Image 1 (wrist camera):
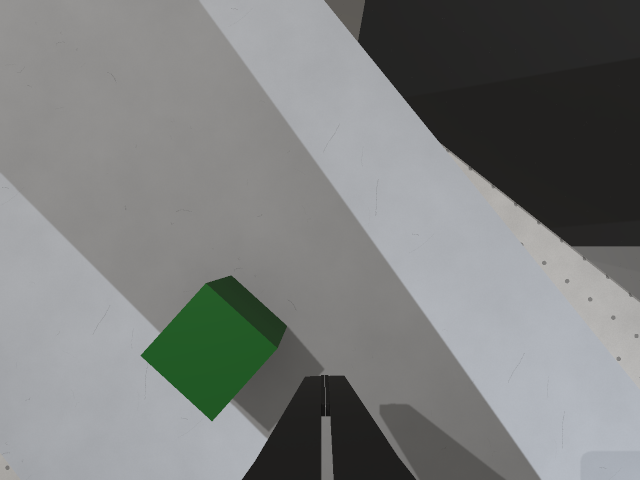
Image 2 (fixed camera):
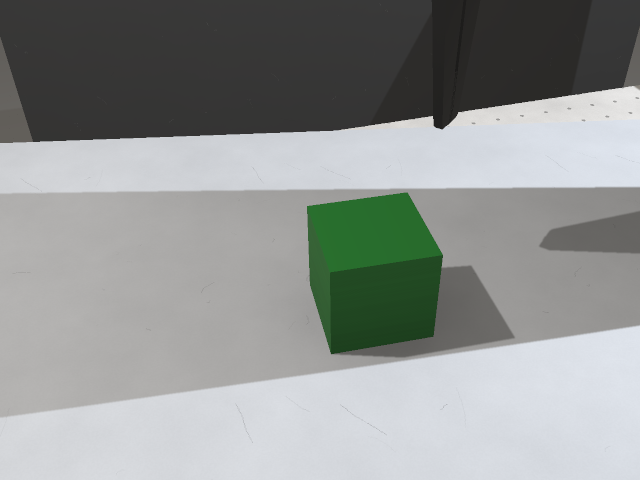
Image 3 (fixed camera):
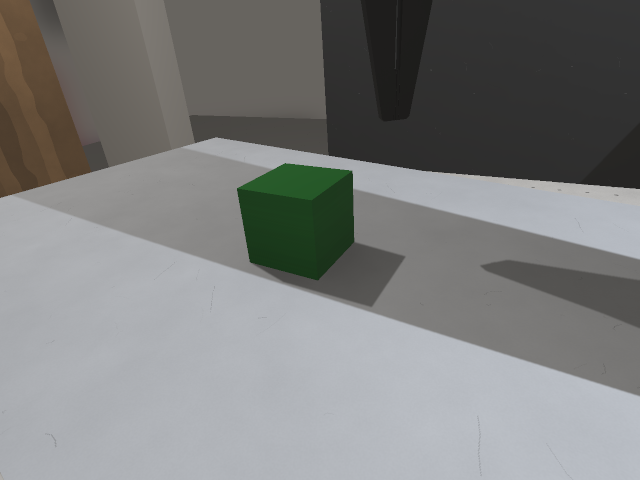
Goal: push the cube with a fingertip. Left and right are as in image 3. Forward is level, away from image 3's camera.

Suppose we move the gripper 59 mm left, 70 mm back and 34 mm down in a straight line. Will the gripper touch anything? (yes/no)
no
